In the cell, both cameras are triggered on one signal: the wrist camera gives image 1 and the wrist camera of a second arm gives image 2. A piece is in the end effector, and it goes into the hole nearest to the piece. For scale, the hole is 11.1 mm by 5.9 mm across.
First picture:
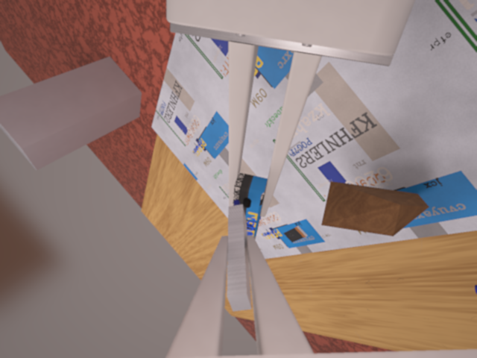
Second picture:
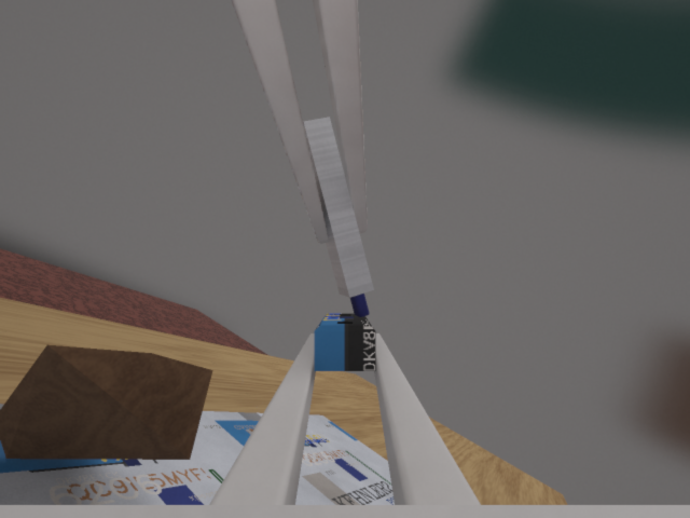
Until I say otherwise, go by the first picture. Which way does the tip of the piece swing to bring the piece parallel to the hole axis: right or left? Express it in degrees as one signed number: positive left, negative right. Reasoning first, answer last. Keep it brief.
Tip at (237, 204)
50 mm back along its center line: (238, 261)
If it were straight, that would be at (217, 264)
The difference has a component of 19.3 px right
At about 1.67 px/mm, that's 19.3 / 1.67 = 11.6 mm
Its rear end leans asin(11.6 / 50) = 13° that way, so its tip points left
Final answer: -13
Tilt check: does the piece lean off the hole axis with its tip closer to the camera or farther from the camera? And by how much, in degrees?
farther, 10 degrees
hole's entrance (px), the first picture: (247, 202)
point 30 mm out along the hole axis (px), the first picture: (237, 235)
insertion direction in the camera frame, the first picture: [0.24, -0.67, 0.70]
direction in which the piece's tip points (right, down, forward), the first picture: [-0.02, -0.60, 0.80]
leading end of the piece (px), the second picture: (361, 314)
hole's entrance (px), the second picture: (345, 322)
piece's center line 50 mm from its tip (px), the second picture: (329, 191)
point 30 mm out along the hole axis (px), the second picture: (345, 247)
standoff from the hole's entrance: 3.2 mm
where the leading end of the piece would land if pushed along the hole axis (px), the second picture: (361, 322)
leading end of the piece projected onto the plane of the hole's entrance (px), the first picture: (238, 201)
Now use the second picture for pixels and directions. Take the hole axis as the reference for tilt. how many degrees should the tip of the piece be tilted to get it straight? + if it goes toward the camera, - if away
+9°
